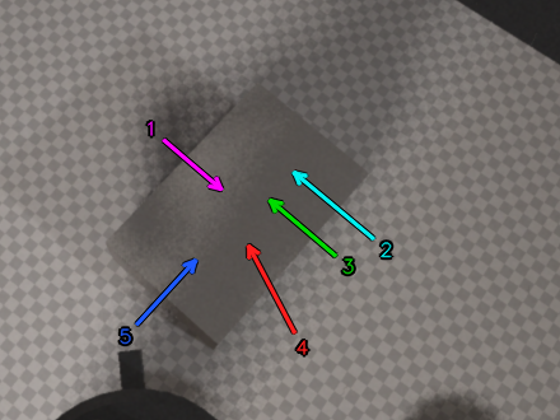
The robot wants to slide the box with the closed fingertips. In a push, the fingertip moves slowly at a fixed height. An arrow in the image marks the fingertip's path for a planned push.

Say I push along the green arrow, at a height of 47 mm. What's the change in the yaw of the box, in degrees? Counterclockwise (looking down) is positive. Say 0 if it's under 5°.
20
